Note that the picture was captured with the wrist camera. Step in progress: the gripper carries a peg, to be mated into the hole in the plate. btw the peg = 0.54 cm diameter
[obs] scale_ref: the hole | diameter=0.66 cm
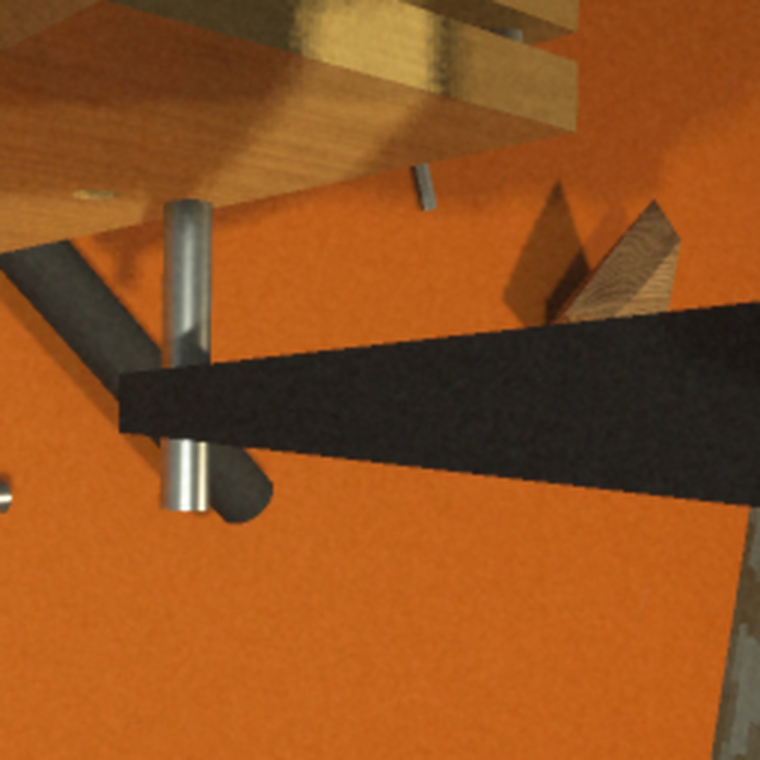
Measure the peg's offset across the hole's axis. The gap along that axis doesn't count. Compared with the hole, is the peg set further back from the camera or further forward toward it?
Further forward
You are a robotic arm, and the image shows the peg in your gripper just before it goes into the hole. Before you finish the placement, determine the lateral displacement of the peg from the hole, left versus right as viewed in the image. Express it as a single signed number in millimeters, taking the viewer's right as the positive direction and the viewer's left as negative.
+11.2 mm
